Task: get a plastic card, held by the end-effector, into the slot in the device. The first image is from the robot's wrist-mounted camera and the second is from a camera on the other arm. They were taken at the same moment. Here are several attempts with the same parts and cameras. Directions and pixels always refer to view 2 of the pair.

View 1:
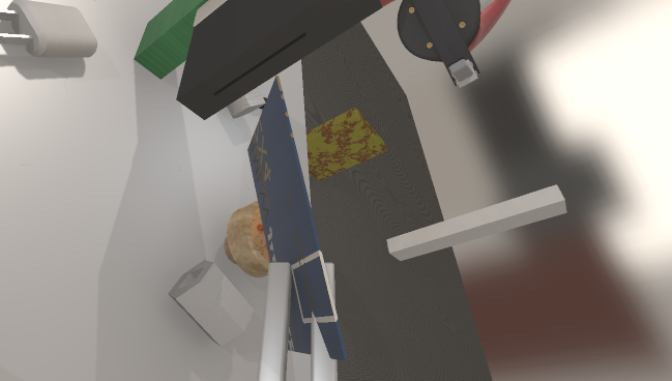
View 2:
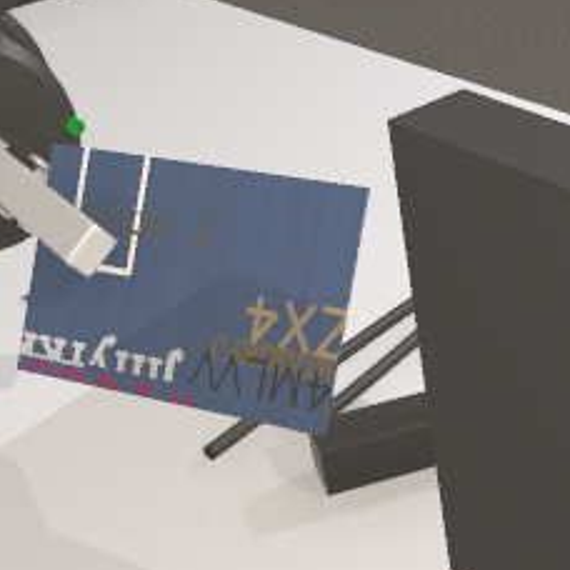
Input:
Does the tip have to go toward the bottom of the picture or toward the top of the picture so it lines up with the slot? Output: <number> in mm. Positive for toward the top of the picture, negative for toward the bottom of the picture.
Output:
-3
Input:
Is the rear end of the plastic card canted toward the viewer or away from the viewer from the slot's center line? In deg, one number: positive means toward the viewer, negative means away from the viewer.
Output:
14
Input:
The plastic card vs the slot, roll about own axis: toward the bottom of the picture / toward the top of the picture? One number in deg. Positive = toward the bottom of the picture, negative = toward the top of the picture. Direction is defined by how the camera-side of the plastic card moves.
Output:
-38
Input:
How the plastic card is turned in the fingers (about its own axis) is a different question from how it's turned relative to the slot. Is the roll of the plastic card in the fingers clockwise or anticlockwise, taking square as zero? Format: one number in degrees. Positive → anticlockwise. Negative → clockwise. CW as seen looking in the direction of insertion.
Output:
-20
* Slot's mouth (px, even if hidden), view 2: [459, 388]

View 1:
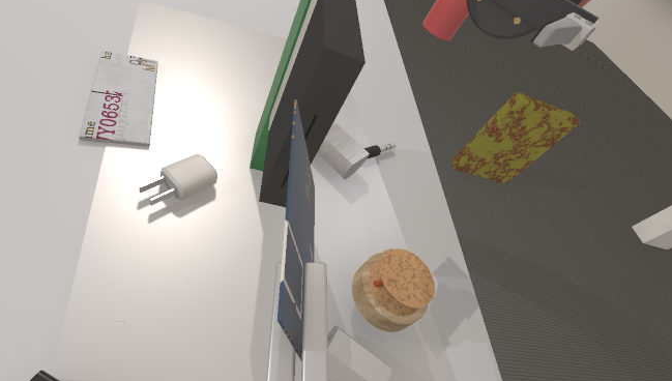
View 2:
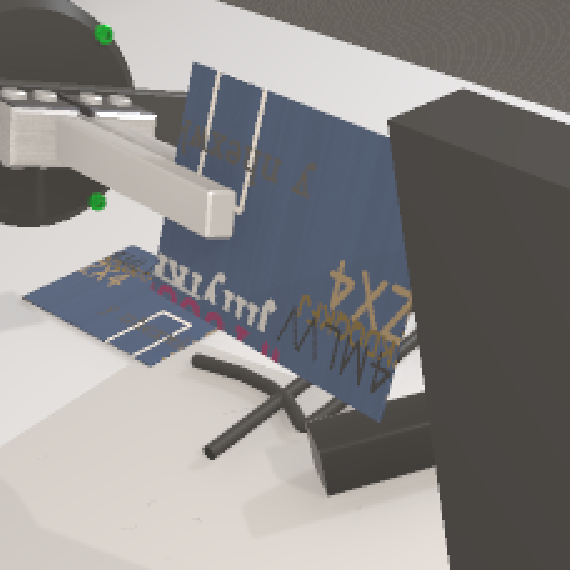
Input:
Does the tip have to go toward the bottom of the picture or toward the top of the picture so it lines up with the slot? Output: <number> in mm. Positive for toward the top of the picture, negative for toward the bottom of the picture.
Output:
-12
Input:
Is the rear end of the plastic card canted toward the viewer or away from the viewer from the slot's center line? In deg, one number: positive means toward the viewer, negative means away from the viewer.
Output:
0
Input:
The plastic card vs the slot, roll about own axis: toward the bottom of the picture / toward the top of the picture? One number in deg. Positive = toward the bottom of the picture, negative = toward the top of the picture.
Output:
-28
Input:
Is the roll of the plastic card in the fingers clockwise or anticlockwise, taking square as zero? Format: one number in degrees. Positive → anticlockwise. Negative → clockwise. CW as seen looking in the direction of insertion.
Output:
8
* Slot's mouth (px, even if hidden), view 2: [459, 388]

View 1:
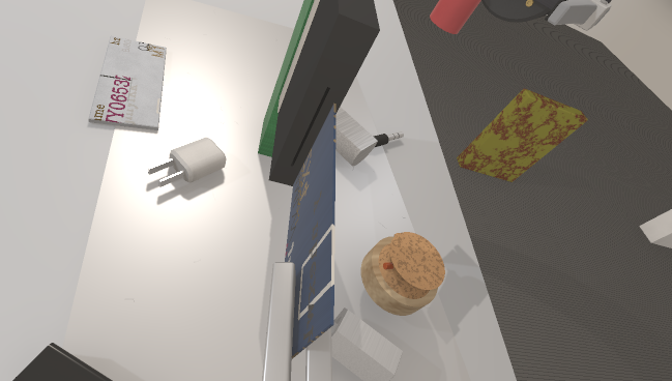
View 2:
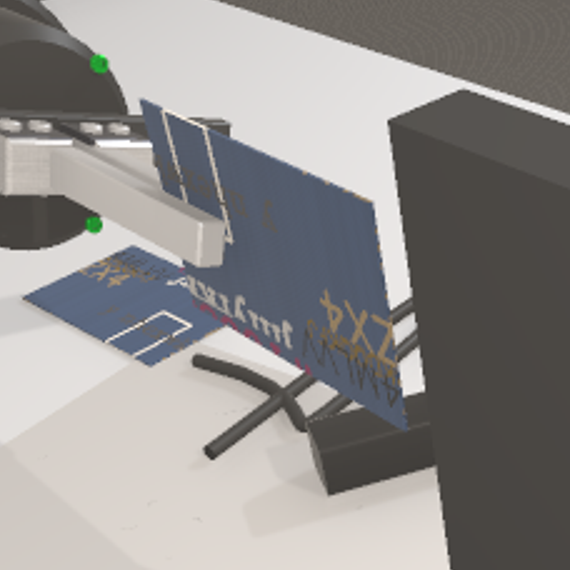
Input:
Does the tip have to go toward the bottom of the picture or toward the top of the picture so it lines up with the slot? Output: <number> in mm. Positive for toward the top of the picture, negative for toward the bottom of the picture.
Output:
-5
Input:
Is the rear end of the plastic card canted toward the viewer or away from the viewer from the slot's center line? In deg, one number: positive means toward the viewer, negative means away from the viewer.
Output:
-1
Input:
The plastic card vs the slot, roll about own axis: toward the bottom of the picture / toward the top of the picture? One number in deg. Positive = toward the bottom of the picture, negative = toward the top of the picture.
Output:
0
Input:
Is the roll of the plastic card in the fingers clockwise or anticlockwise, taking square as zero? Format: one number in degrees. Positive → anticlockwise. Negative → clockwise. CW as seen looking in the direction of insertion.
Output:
-20
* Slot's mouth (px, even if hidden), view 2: [459, 388]
